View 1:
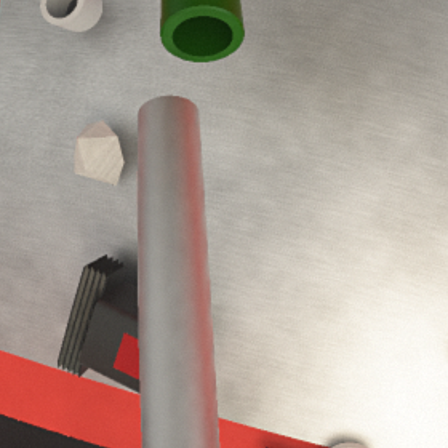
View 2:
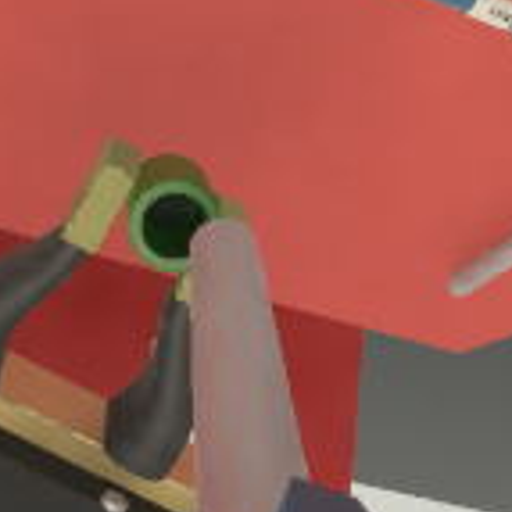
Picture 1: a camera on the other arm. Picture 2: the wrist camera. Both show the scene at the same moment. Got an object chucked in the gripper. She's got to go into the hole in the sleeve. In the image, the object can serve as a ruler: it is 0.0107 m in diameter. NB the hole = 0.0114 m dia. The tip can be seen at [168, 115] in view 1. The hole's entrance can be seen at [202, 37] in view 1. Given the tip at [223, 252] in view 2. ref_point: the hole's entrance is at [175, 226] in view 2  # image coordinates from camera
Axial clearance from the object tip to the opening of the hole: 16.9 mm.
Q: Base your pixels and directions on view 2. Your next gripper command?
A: Tilt the object's rear end 2° right and 2° up in the image, pivoting on its tip. Move the object 0.0069 m left and 0.0011 m up in the image. Then push it straight in.
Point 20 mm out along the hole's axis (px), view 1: [207, 120]
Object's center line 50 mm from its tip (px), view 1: [179, 408]
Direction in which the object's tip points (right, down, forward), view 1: [-0.05, -0.96, 0.28]
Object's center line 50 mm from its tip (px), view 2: [235, 347]
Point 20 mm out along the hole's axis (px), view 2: [179, 249]
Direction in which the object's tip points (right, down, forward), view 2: [-0.02, -0.21, 0.98]
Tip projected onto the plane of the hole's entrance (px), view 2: [216, 232]
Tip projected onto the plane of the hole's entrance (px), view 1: [168, 46]
